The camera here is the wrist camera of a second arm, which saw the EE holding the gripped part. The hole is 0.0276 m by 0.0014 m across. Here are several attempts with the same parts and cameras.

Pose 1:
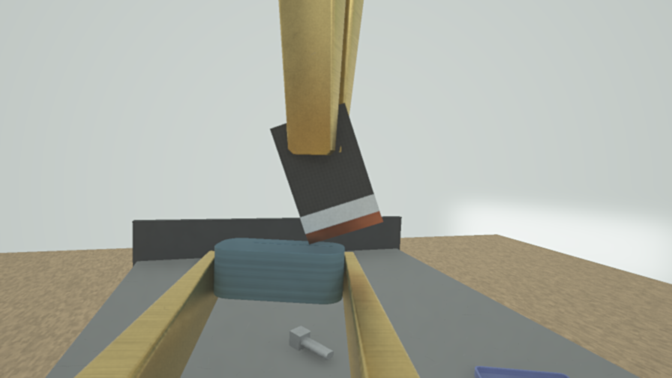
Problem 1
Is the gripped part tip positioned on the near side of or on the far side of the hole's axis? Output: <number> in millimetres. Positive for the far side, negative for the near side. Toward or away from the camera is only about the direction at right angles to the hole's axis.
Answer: -2.2

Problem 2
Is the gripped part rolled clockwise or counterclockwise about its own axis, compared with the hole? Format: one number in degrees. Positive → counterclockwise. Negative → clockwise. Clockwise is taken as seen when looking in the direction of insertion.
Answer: -2

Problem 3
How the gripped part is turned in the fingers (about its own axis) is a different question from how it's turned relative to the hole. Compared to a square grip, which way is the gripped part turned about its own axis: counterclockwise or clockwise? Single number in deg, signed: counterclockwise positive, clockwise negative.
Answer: +17

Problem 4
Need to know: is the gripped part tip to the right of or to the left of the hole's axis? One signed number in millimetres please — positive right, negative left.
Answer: +18.2

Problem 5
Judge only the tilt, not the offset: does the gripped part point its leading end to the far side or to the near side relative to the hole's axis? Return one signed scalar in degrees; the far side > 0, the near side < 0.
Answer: +1
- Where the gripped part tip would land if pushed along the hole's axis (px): (345, 247)
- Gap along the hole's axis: 4.8 mm

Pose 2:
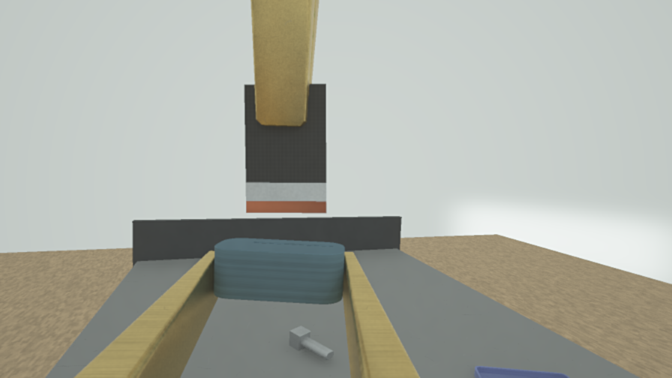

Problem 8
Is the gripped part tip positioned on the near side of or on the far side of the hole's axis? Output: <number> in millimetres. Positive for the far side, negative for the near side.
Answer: -5.1

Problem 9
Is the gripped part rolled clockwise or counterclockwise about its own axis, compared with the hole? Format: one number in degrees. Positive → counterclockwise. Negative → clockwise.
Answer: 0

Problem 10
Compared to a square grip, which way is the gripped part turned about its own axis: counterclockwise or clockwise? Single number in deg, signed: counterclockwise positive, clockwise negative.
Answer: 0

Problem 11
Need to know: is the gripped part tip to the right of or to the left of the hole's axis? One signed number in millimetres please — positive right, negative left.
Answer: -2.5

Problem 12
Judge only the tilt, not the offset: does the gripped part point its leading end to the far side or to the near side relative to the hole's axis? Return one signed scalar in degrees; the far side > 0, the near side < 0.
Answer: 0
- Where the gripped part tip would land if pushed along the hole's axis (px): (285, 247)
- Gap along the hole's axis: 11.5 mm

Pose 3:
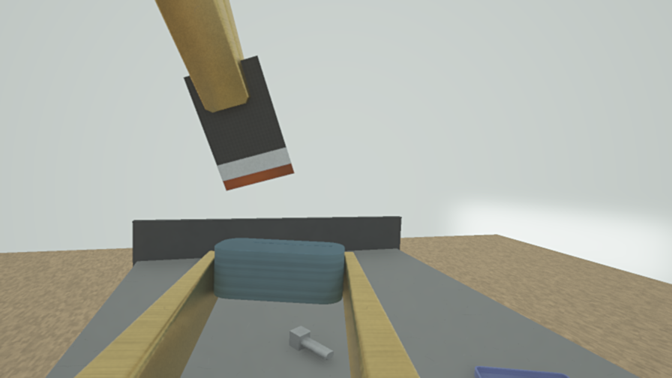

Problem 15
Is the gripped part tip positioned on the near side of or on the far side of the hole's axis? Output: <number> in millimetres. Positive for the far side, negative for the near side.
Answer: +11.1

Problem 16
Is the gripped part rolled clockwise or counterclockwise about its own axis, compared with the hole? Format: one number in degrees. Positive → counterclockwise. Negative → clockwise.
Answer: 0

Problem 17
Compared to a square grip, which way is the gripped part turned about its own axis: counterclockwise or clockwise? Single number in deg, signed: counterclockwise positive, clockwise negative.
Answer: 0

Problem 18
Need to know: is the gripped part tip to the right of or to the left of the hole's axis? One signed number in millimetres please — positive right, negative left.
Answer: -12.2

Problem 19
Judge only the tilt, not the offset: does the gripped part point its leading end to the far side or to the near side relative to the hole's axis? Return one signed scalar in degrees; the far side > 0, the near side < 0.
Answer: +11
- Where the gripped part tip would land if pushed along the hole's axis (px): (258, 237)
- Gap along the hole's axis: 20.8 mm

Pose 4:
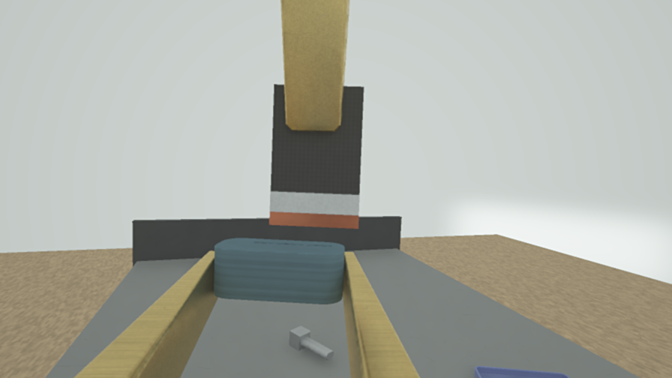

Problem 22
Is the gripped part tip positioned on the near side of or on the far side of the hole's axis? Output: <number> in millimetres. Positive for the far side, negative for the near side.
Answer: -17.0

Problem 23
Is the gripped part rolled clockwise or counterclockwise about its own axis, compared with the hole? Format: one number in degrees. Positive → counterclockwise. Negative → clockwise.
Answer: 0

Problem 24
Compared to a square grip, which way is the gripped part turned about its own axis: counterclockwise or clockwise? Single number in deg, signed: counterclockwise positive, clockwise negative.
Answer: 0

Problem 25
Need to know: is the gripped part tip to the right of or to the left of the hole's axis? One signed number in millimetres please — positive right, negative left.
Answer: +6.5

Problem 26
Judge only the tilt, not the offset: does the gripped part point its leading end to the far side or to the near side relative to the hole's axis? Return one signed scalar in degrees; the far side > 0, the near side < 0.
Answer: -1
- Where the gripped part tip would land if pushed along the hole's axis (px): (312, 256)
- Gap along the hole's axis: 9.2 mm

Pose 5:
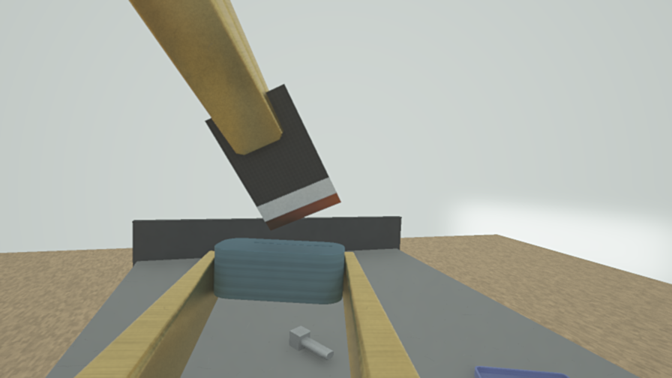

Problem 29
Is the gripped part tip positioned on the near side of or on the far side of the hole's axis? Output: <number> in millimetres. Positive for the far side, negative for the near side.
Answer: -2.2

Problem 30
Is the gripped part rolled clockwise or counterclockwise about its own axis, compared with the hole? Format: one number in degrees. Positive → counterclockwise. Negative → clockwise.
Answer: 0

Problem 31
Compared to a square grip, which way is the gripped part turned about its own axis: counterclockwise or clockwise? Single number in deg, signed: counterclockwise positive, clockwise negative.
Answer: 0

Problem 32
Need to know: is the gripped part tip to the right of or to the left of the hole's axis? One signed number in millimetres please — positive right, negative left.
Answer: +4.0

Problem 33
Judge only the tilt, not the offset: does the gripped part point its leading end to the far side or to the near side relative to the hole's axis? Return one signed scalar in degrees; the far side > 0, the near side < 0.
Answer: +19
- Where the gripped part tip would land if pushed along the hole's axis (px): (304, 245)
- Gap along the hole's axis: 10.1 mm

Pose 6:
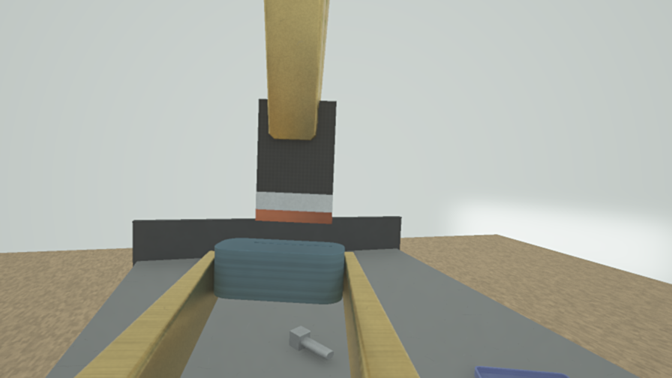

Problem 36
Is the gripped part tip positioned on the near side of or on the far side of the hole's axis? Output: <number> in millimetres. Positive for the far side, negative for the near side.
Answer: 0.0

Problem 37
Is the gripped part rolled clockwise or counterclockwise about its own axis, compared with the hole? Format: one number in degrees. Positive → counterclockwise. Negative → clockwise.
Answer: 0

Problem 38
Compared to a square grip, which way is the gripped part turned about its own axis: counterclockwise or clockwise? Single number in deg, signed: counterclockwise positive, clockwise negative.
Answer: 0

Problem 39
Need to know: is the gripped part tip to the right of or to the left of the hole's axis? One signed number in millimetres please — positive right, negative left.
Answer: 0.0

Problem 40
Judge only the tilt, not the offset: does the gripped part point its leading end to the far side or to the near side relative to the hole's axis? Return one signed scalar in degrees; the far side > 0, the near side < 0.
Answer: 0
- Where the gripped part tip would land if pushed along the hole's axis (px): (292, 244)
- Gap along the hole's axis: 7.8 mm

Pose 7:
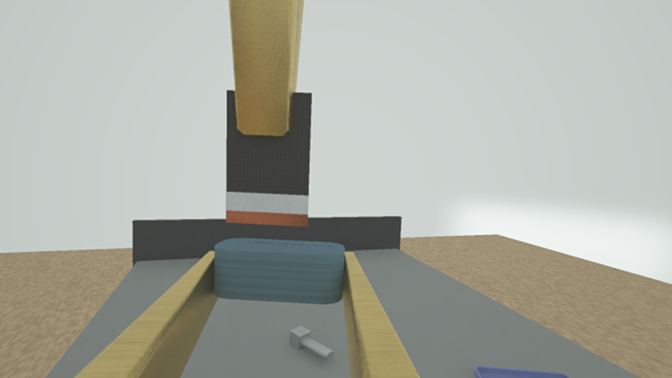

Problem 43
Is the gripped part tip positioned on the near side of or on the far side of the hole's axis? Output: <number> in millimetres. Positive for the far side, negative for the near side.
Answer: -7.1

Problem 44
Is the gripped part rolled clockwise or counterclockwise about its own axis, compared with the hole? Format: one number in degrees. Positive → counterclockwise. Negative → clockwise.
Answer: -1

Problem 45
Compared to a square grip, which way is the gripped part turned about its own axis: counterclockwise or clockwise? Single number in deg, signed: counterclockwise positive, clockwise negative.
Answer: 0

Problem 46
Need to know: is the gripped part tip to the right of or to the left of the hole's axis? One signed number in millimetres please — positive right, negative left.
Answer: -8.9

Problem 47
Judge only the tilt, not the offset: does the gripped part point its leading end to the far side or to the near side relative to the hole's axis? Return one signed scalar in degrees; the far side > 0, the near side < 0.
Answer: +3
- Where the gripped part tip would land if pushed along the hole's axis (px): (265, 248)
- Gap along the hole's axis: 8.0 mm
